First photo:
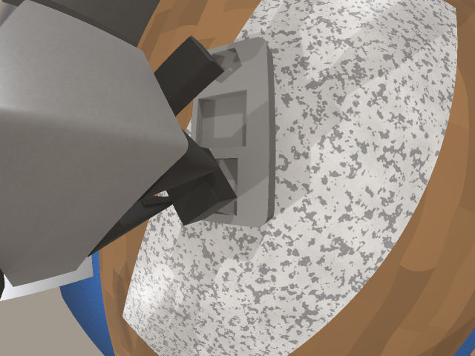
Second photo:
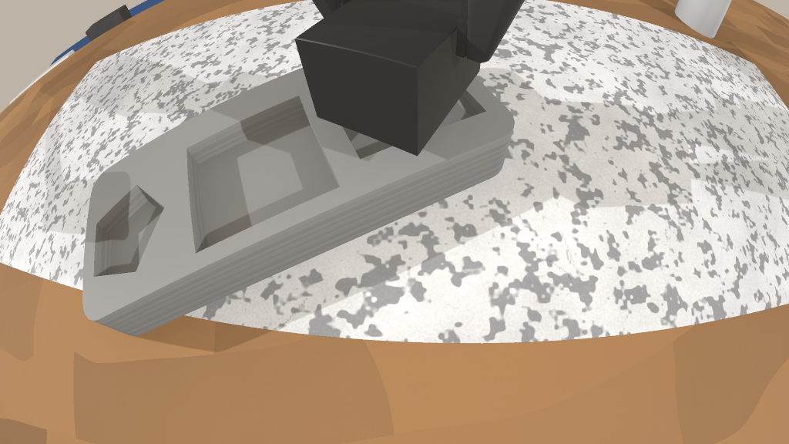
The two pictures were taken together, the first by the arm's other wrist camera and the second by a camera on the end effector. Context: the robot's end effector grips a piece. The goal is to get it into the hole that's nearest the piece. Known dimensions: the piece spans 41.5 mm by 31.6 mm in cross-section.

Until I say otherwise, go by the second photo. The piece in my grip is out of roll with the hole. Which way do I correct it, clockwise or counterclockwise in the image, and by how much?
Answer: Clockwise, by 34°.
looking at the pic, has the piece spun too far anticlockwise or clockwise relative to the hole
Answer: anticlockwise
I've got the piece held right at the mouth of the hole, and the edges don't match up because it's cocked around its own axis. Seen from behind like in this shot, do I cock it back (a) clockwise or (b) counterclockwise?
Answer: a
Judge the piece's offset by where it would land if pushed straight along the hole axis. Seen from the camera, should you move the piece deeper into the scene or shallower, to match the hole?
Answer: Deeper
